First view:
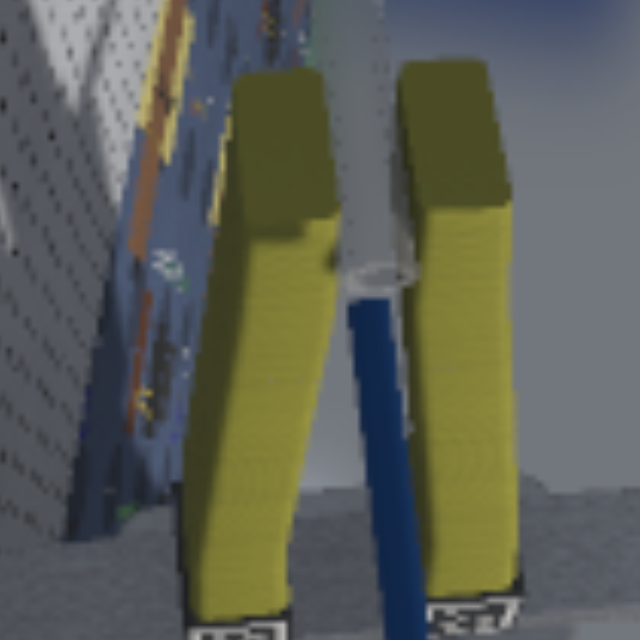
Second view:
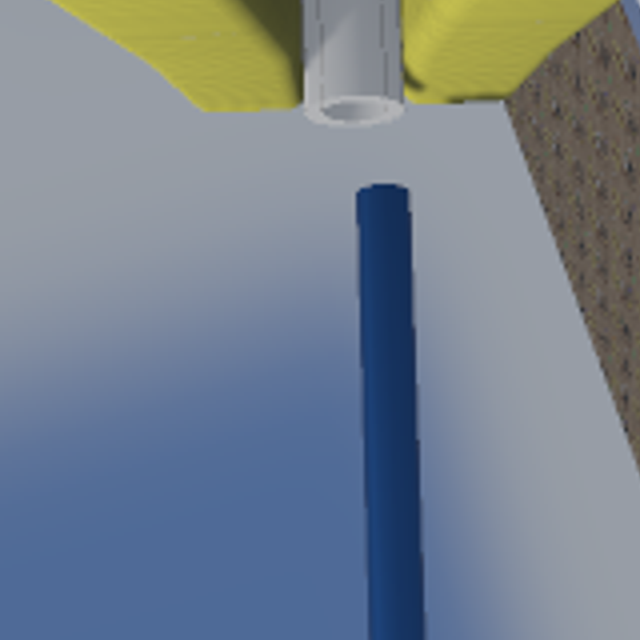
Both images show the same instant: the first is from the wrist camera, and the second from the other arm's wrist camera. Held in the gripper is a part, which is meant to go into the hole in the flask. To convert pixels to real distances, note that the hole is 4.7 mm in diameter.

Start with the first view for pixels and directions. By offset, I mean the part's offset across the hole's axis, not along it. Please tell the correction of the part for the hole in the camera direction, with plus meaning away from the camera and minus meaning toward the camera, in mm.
+5.6 mm

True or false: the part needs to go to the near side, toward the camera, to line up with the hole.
False

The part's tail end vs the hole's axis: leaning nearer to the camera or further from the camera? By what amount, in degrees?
Further, 5°

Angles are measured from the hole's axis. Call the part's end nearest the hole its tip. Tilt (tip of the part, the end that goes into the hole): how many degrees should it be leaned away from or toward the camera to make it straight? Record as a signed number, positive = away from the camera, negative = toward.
5°

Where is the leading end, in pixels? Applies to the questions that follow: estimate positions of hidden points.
[368, 304]

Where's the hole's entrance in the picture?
[379, 279]

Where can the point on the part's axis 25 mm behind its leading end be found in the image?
[400, 574]

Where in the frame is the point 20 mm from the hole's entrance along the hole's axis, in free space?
[403, 478]

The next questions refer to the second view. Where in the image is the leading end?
[383, 193]

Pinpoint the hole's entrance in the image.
[354, 111]

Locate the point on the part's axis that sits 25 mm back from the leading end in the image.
[393, 524]

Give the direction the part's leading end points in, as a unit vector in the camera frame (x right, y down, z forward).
[-0.03, -0.97, 0.24]

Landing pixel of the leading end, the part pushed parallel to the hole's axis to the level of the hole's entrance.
[380, 132]

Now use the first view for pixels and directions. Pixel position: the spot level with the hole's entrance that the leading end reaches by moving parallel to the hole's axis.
[362, 257]

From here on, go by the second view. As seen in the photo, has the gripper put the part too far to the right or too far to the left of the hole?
It has put it too far to the right.

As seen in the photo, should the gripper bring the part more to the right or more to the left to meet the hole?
It should bring it more to the left.

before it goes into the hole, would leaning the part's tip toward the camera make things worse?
no

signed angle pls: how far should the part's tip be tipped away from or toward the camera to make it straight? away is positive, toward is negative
-5°
